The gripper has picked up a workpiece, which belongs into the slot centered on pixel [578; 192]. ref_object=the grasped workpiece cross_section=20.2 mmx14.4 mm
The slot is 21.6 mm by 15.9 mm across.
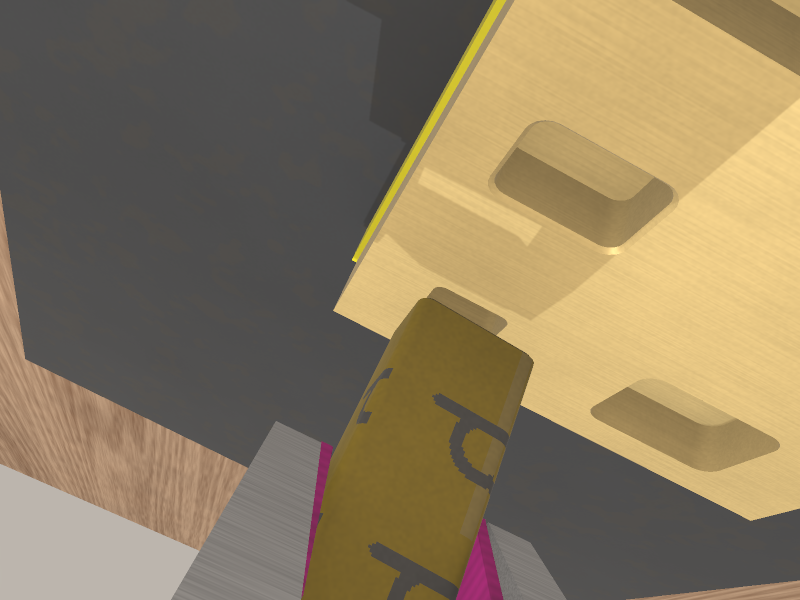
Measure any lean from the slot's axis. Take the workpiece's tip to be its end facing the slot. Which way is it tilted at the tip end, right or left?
right

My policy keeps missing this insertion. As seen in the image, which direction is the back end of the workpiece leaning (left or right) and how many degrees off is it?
Left, 3 degrees

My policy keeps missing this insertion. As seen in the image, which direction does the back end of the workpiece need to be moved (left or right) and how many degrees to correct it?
Right, 3 degrees

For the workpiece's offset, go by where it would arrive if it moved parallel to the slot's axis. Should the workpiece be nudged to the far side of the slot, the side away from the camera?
No

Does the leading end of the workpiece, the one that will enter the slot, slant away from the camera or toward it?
away

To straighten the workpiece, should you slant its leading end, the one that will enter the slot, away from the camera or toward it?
toward

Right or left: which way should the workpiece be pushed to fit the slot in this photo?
It should be pushed to the right.

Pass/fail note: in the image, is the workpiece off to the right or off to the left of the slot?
Off to the left

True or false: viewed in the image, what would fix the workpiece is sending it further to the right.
True
